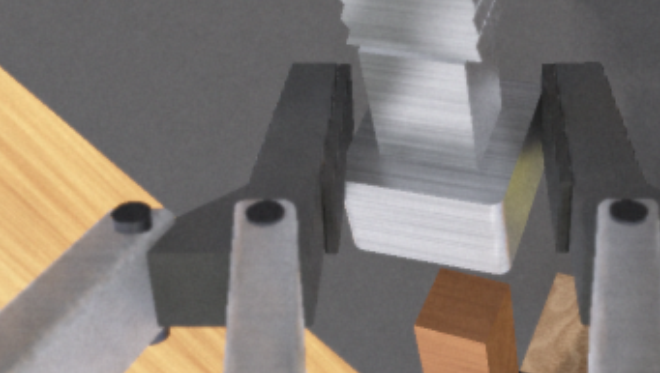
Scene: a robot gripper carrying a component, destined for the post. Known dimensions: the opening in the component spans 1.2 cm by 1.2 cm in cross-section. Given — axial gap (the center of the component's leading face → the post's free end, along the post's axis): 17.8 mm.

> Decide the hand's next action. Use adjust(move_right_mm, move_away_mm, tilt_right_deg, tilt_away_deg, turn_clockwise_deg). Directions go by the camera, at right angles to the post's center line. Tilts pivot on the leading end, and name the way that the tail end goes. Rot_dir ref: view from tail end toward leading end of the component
adjust(-0.9, -5.7, 0, 1, 4)
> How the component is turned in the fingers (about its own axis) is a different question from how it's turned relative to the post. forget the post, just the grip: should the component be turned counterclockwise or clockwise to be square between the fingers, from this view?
counterclockwise
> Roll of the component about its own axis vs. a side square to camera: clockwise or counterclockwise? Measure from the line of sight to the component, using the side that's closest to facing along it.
clockwise
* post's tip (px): (462,304)
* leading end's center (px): (452,200)
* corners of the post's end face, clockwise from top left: (440,267), (509,284), (485,343), (413,325)
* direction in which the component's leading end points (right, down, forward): [0.10, 0.69, 0.72]
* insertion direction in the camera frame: [0.10, 0.69, 0.71]
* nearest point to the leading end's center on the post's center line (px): (450,230)
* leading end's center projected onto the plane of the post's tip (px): (463,274)
